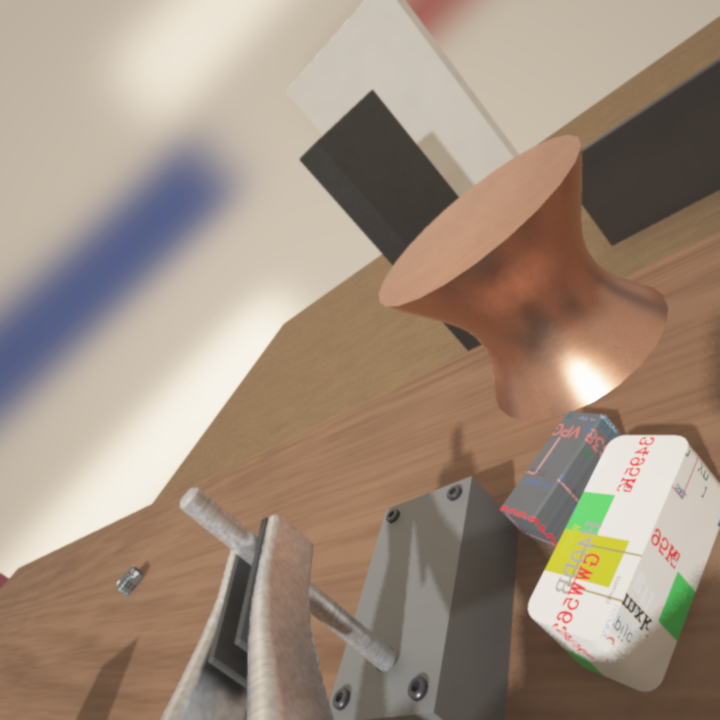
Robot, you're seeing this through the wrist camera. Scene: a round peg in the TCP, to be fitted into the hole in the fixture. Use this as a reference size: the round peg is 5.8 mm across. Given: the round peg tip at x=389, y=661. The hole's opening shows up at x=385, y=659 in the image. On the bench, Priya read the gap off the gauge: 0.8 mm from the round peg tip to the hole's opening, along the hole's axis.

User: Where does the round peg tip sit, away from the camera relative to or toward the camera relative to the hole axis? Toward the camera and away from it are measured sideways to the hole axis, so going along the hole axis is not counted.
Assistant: toward
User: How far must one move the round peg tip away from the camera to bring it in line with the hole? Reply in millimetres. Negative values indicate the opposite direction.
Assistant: 3.1
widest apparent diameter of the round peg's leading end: 17 px
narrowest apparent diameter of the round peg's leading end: 10 px
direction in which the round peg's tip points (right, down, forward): [0.67, 0.69, 0.29]
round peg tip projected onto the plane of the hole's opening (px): x=391, y=663
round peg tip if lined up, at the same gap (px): x=382, y=657
